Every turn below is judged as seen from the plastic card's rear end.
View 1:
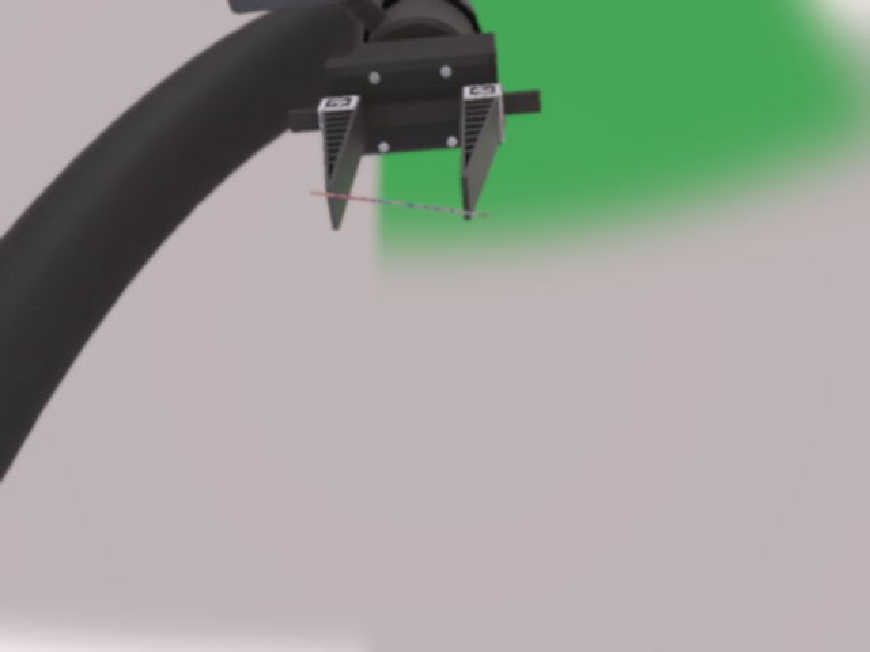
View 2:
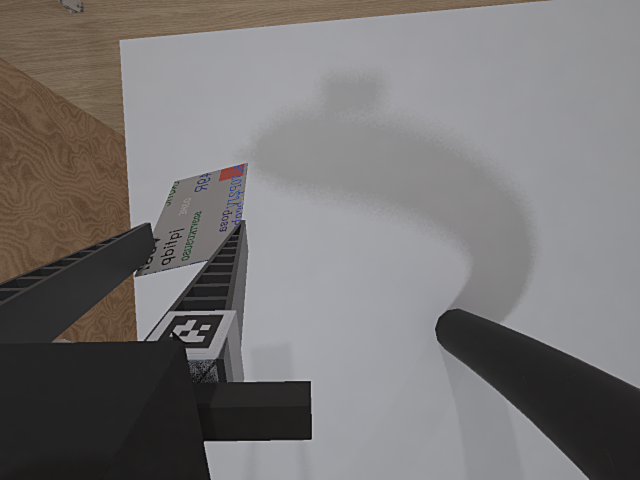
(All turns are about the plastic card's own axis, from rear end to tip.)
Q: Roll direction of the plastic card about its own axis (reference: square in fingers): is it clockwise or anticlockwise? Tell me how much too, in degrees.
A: anticlockwise, 11.7°
